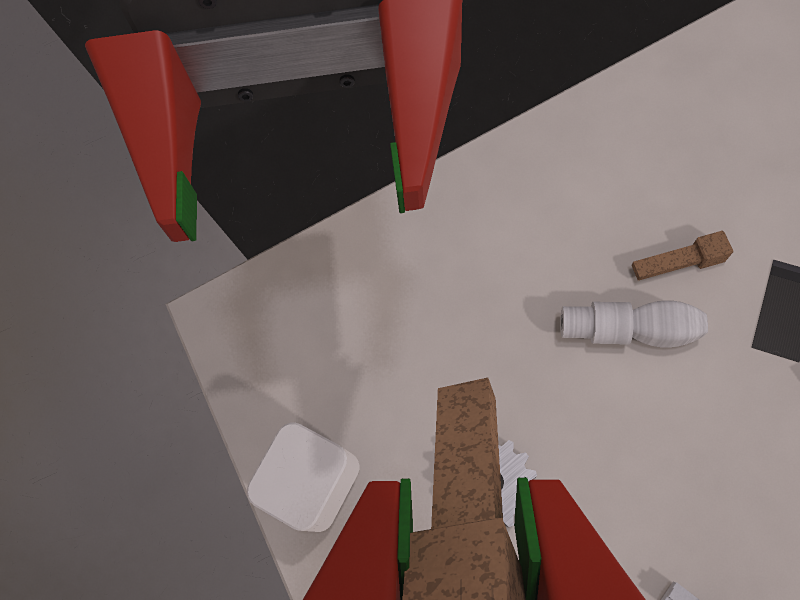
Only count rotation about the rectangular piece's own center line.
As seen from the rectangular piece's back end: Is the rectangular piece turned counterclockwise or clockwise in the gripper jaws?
counterclockwise
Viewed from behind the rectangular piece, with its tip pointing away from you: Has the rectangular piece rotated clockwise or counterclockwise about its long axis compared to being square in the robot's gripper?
counterclockwise
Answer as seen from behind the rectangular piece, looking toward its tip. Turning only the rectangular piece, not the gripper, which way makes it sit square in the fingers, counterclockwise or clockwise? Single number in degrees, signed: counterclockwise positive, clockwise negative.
-17
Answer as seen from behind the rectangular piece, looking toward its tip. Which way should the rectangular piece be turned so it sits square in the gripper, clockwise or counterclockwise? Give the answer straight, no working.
clockwise
